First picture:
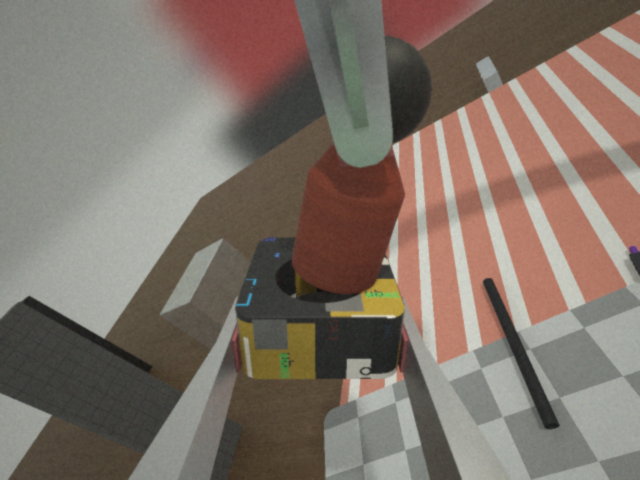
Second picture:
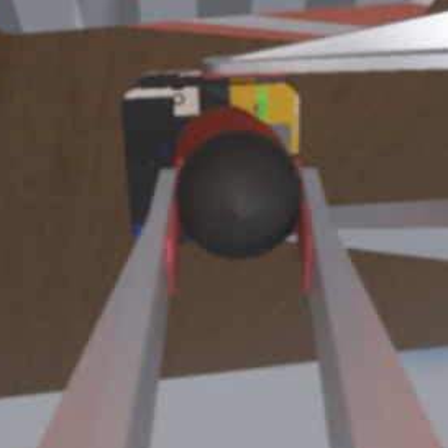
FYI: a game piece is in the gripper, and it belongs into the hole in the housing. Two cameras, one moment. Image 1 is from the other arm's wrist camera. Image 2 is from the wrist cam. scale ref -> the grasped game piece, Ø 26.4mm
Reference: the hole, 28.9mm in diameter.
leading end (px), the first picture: (334, 266)
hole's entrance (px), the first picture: (322, 275)
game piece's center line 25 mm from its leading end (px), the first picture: (353, 191)
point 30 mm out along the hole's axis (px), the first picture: (322, 180)
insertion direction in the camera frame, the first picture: [0.00, 0.90, 0.43]
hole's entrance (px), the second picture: (225, 162)
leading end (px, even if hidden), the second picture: (225, 154)
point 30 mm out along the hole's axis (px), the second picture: (223, 209)
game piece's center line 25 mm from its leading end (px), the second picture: (230, 170)
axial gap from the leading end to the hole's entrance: 3.0 mm
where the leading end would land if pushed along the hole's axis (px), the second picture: (225, 150)
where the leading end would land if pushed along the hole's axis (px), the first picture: (334, 275)
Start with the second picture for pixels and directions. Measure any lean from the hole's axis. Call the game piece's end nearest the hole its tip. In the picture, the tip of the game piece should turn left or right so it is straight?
right
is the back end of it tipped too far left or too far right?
right
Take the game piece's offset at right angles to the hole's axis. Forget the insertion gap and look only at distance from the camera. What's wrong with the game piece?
Too close to the camera.
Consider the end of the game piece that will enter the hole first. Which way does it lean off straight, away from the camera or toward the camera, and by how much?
Away from the camera, 11.4°
